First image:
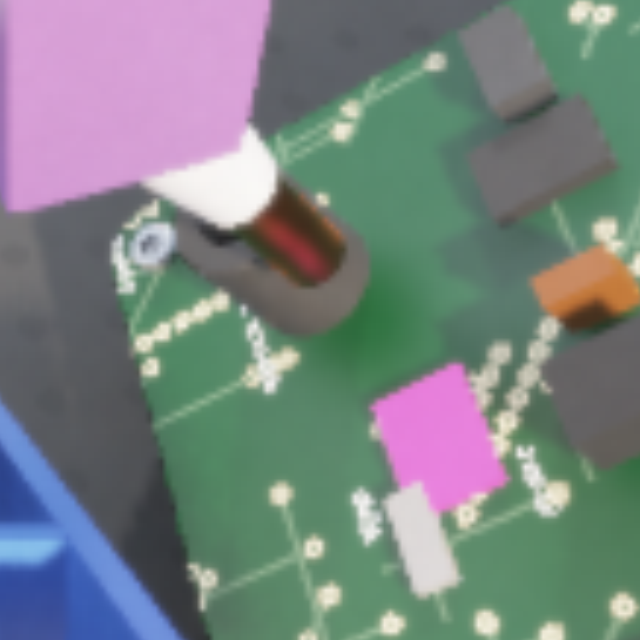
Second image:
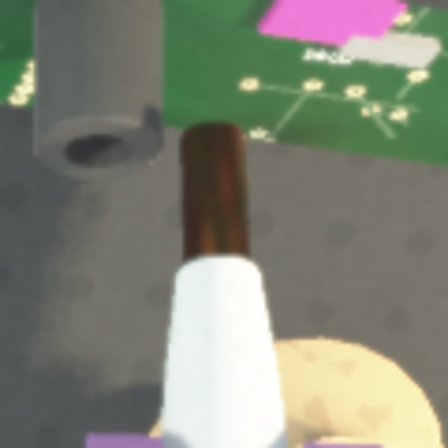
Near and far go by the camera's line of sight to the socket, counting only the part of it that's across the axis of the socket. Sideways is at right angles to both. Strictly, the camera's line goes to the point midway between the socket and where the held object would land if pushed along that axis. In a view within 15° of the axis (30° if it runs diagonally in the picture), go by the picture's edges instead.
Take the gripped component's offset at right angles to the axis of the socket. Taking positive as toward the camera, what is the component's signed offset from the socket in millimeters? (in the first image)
+10.0 mm

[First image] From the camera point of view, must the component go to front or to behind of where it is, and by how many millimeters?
To behind, 10.0 mm

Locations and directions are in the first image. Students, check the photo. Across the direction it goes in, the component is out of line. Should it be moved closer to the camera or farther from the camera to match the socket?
Farther
